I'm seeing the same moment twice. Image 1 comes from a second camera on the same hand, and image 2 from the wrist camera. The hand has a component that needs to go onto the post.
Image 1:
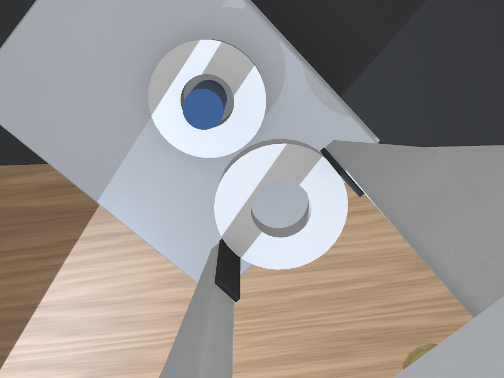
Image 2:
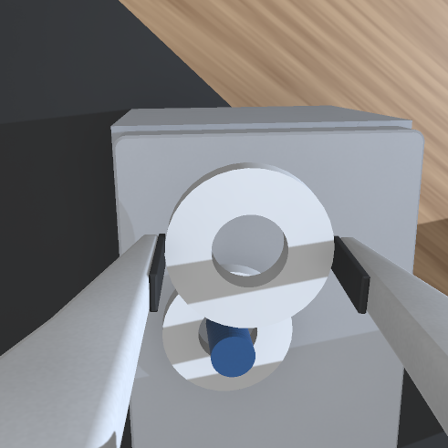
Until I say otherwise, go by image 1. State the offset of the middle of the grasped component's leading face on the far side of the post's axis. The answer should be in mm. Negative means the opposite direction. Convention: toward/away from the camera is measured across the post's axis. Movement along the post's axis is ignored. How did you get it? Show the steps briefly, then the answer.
Image 1: leading end at (279, 201), post at (203, 109)
Image 2: leading end at (247, 241), post at (233, 357)
Let g be the gap along the axis, d the offset away from image 1's camera, and s the offset to the right in image 1
s ≈ 26.8 mm
In image 1 it looks 14.1 mm out along the axis: 0.21 g + 0.88 d - 0.43 s = 14.1
In image 2 it looks -27.9 mm out along the axis: 0.5 g - 0.44 d - 0.75 s = -27.9
Solving: g = 8.3 mm, d = 27.1 mm
Answer: 27.1

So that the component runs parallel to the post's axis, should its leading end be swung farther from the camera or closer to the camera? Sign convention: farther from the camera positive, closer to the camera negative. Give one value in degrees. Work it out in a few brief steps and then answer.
Leading end at (279, 201)
10 mm back along its center line: (281, 212)
If it were straight, that would be at (281, 213)
The difference has a component of 1.8 px closer to the camera
At about 2.95 px/mm, that's 1.8 / 2.95 = 0.6 mm
Its rear end leans asin(0.6 / 10) = 3° that way, so its leading end points farther from the camera
Answer: -3
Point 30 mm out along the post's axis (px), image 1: (191, 131)
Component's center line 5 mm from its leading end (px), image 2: (249, 248)
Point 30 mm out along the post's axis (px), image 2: (246, 418)
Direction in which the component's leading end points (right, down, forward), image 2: [-0.03, -0.30, 0.95]
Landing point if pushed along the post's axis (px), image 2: (243, 233)
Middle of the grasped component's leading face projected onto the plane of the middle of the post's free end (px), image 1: (277, 192)

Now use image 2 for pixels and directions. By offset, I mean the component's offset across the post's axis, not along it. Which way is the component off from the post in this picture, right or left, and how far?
Right, 13.1 mm

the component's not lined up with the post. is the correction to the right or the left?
to the left
